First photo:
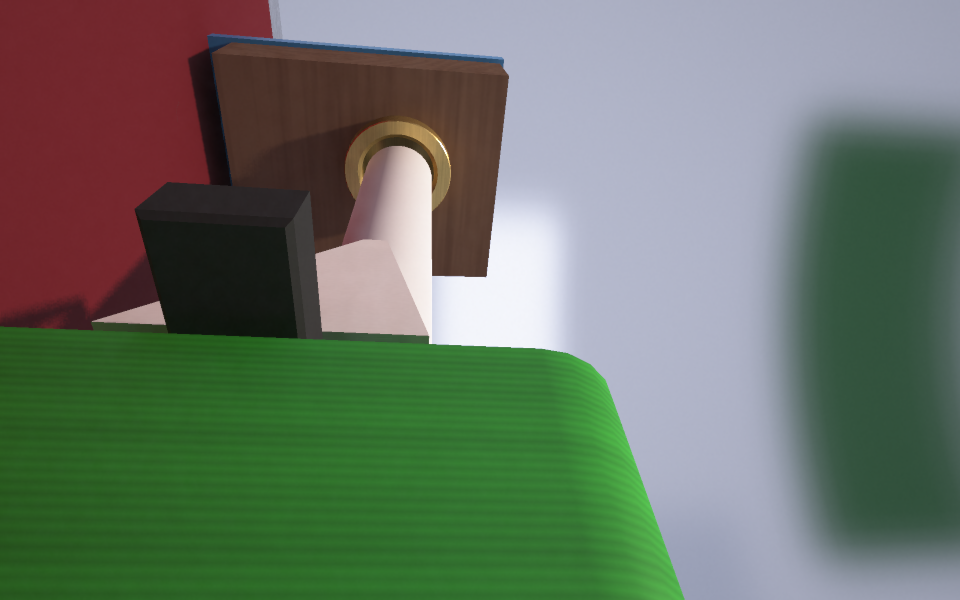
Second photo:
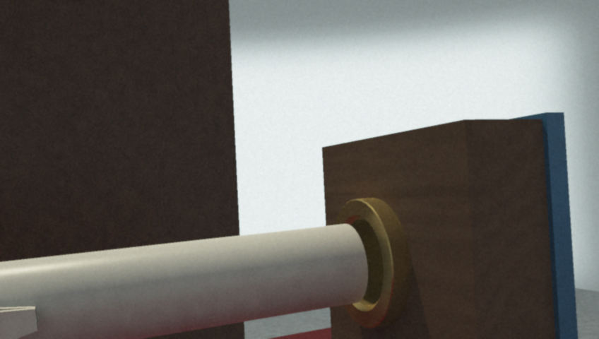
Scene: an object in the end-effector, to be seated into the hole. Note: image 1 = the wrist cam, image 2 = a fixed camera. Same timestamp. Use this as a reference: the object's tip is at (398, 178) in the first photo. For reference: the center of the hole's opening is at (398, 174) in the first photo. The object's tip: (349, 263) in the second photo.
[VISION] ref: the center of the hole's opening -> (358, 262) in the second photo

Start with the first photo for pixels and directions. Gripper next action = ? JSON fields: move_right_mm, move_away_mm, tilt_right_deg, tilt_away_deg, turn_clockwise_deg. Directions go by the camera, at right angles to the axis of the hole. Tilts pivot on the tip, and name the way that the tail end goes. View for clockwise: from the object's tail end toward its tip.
{"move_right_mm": -0.3, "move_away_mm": -0.5, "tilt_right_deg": 2, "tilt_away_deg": 1, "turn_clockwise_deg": 0}
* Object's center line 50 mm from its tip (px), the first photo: (391, 228)
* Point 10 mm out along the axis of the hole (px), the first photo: (397, 182)
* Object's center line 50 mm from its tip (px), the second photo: (205, 283)
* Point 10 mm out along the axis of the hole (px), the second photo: (332, 265)
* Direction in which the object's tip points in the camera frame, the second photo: [0.93, -0.07, 0.37]
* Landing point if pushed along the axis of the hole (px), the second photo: (359, 262)
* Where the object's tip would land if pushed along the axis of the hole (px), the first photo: (398, 175)

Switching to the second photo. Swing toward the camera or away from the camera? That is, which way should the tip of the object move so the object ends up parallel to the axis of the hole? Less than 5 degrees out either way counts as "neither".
neither
